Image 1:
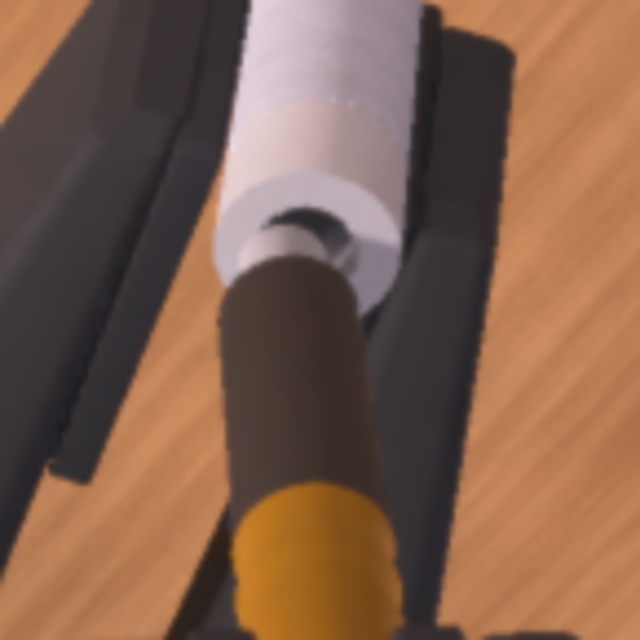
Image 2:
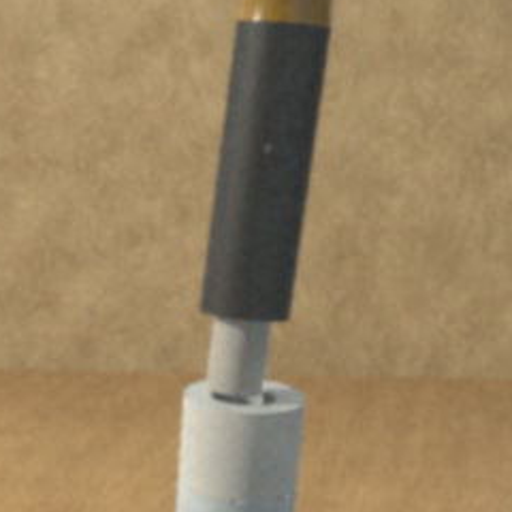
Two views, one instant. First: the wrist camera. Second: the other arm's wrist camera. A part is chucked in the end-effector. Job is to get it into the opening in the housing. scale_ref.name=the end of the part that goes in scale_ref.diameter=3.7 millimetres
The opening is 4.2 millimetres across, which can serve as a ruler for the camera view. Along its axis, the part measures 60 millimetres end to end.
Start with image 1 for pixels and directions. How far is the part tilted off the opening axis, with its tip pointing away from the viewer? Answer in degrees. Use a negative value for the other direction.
+6
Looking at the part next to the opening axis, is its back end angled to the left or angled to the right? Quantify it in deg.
right, 6°
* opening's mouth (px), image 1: (306, 251)
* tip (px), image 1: (282, 261)
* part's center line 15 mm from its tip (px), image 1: (301, 438)
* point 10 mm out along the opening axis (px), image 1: (290, 384)
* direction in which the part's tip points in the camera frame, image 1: [0.10, -0.55, 0.83]
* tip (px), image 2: (233, 391)
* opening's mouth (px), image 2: (244, 395)
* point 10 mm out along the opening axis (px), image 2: (256, 246)
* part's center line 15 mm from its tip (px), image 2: (265, 160)
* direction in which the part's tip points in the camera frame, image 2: [-0.09, 0.96, 0.27]
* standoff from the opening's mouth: 0 mm
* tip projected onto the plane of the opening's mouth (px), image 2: (233, 397)
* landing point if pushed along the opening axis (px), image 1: (283, 255)
